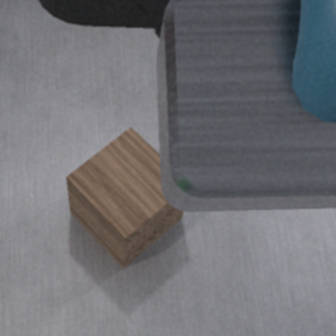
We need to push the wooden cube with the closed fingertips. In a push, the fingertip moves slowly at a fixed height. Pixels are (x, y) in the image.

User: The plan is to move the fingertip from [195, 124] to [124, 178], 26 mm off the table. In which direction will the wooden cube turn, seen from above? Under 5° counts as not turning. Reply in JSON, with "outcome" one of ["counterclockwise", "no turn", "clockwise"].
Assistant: {"outcome": "counterclockwise"}
